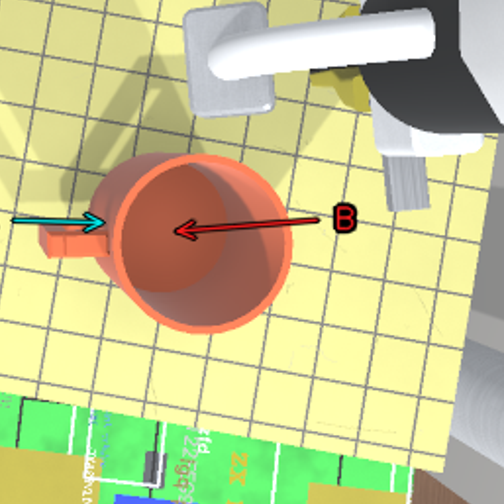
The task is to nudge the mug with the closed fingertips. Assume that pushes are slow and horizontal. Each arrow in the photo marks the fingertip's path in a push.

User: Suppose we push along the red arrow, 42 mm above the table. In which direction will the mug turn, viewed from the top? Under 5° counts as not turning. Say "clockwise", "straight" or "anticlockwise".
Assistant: straight
